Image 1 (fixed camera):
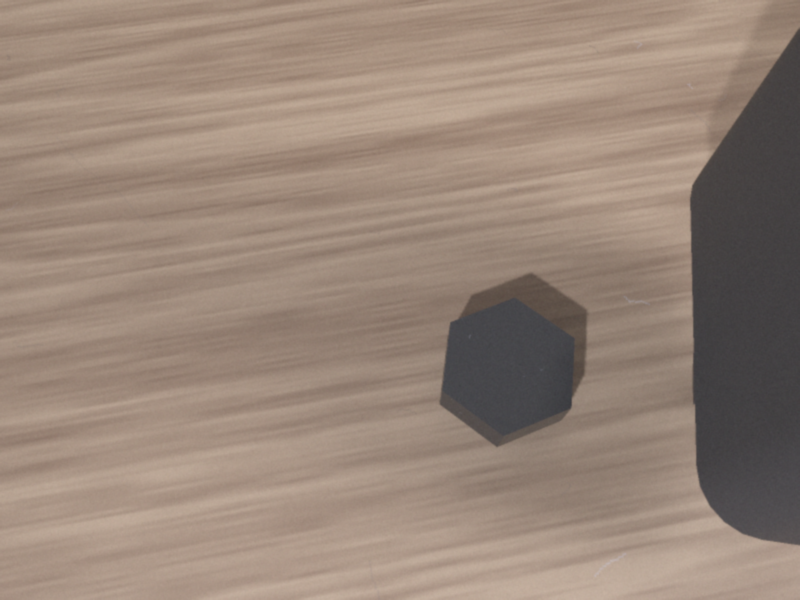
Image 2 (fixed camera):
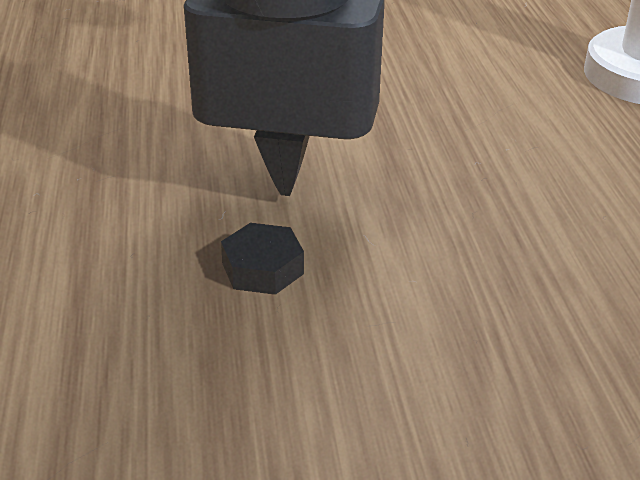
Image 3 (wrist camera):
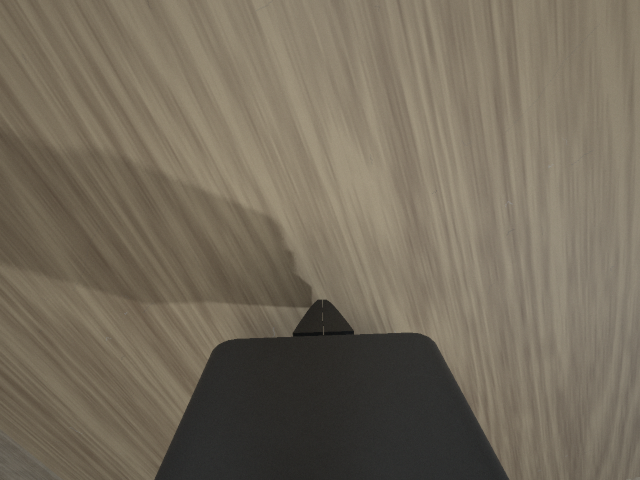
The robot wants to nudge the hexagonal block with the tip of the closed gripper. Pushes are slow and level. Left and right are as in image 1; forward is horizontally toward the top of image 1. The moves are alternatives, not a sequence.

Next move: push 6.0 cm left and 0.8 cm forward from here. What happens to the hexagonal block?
It slides along with almost no turn.

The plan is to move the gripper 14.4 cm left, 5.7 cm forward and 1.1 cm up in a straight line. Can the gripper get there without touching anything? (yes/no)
no

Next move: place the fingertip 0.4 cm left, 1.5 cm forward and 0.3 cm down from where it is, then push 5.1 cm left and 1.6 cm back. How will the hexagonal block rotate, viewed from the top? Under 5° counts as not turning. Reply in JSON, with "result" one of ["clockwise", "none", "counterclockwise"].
{"result": "clockwise"}

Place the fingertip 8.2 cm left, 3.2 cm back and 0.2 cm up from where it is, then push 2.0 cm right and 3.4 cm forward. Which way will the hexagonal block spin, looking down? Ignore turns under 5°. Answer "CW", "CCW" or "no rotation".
CCW

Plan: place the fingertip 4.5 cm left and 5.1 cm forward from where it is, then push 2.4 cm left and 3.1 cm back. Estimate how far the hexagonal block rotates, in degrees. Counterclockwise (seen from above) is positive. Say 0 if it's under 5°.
29

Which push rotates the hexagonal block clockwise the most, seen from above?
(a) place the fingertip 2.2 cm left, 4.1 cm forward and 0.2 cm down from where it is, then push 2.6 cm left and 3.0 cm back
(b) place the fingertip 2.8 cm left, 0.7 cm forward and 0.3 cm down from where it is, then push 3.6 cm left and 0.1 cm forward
(a)
